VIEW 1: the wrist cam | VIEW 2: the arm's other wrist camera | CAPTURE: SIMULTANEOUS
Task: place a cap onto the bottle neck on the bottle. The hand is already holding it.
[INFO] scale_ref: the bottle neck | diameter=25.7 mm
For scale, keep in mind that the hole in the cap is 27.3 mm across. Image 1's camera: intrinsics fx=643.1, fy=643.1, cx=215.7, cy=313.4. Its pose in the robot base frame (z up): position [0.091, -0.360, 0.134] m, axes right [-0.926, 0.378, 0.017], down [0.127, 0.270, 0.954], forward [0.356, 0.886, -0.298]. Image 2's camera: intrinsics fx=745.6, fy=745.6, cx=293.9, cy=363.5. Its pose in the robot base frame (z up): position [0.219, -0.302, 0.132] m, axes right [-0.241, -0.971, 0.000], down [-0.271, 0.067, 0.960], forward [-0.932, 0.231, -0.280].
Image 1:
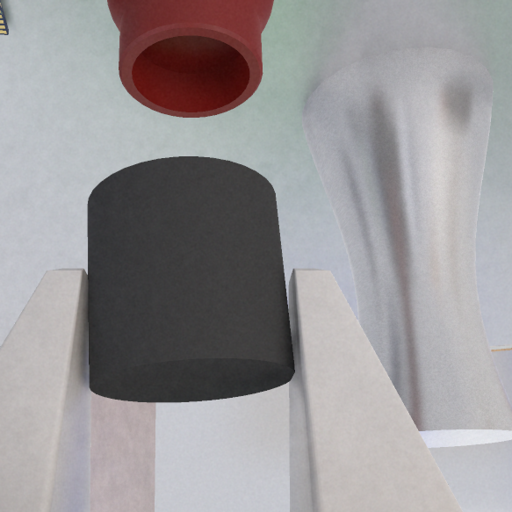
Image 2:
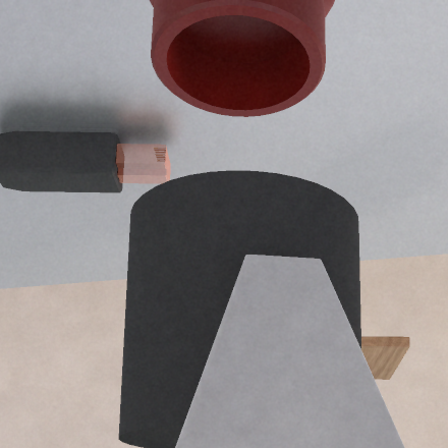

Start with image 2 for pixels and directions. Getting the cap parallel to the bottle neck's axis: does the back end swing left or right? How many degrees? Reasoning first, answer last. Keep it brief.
Leading end at (245, 223)
10 mm back along its center line: (244, 293)
If it were straight, that would be at (244, 291)
The difference has a component of 0.3 px right
At about 7.55 px/mm, that's 0.3 / 7.55 = 0.0 mm
Its back end leans asin(0.0 / 10) = 0° that way
=> 0 degrees

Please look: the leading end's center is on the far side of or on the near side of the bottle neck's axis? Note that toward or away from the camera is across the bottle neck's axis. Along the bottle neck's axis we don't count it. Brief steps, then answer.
Image 2: leading end at (245, 223), bottle neck at (238, 67)
Image 1: leading end at (182, 205), bottle neck at (191, 77)
Let g be the gap along the axis, d the offset away from image 2's camera, and s the offset to the right in image 2
s ≈ 1.5 mm
In image 2 it looks 19.7 mm out along the axis: 0.79 g + 0.61 d = 19.7
In image 1 it looks -1.5 mm across the axis (right is positive): 1.0 d - 0.1 s = -1.5
Solving: g = 26.0 mm, d = -1.4 mm
=> Near side

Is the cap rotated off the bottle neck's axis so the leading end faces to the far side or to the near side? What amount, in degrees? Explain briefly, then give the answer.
If it were straight, the cap would be seen about 63° from end-on
It's seen about 66° from end-on
Its back end leans 66 - 63 = 3° to the far side, so its leading end points to the near side
=> 3 degrees to the near side

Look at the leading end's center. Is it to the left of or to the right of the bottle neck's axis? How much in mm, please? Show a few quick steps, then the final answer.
Leading end at (245, 223), bottle neck at (238, 67)
Gap along the axis ≈ 26.1 mm
Pushed straight on, it lands at (248, 61)
Its miss has a component of 10.1 px right
Scale that way ≈ 6.83 px/mm
Offset = 10.1 / 6.83 = 1.5 mm
=> 1.5 mm right
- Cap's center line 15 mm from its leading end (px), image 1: (187, 291)
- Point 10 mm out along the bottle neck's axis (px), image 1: (191, 125)
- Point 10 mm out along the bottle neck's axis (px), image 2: (237, 126)
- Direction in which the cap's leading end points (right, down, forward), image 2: [0.00, -0.97, 0.23]
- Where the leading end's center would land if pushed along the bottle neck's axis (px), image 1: (182, 72)

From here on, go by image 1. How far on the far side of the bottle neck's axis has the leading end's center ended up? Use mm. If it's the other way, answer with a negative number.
-1.3

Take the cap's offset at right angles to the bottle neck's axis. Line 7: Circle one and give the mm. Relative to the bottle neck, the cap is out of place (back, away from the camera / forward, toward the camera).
Forward, toward the camera, 1.3 mm
